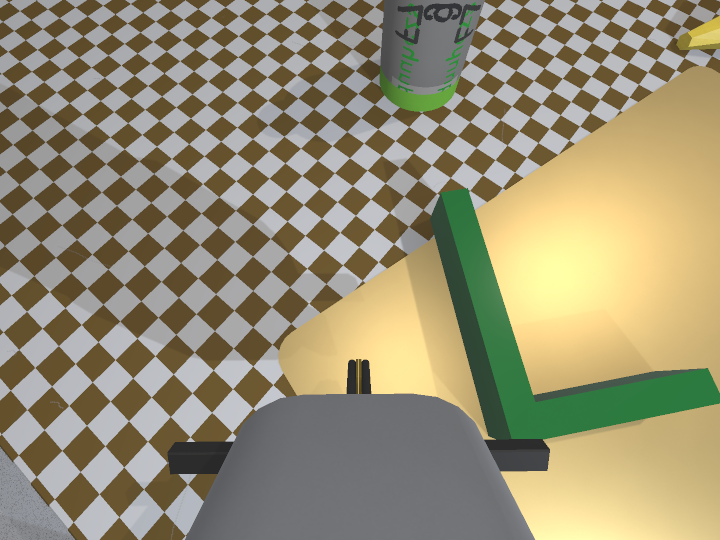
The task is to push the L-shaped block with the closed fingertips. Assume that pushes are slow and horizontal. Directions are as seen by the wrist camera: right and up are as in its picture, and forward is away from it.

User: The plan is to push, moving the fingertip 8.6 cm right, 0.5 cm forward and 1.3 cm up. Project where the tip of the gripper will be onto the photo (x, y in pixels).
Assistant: (532, 345)

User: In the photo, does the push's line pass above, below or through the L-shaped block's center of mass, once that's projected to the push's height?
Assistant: Through it

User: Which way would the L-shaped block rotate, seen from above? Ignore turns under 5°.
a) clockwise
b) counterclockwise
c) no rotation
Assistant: c

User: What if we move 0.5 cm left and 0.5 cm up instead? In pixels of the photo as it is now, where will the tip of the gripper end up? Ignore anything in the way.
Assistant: (349, 363)

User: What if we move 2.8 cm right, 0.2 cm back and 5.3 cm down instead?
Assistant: (418, 485)
